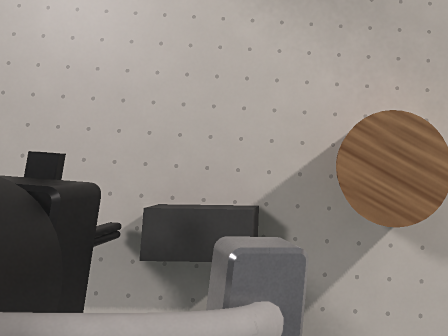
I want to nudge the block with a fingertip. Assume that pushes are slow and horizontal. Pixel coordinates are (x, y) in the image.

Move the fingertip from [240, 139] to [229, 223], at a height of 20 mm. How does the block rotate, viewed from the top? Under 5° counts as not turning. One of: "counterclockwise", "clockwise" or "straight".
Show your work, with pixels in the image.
In the image, it goes mostly down.
The center of mass is at [202, 231]. Projected to the push's height, it's at [198, 233].
The push's line passes right of the center of mass.
Pushing down, right of the center of mass, turns it clockwise.
Answer: clockwise
